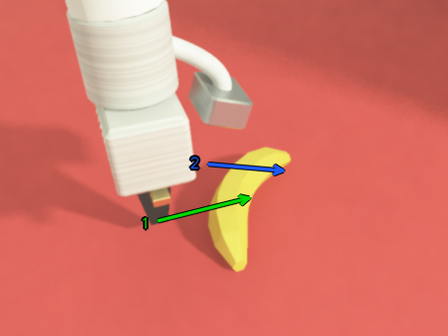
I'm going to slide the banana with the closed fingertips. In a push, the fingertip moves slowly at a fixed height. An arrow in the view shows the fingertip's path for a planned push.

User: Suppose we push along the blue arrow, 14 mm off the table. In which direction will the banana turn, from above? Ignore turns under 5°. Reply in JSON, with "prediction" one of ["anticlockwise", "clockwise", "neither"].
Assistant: {"prediction": "clockwise"}

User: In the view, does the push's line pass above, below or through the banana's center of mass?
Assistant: Above it

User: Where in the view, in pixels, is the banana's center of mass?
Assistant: [241, 194]

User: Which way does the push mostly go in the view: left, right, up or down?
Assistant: right

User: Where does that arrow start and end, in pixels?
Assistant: From [209, 164] to [282, 170]
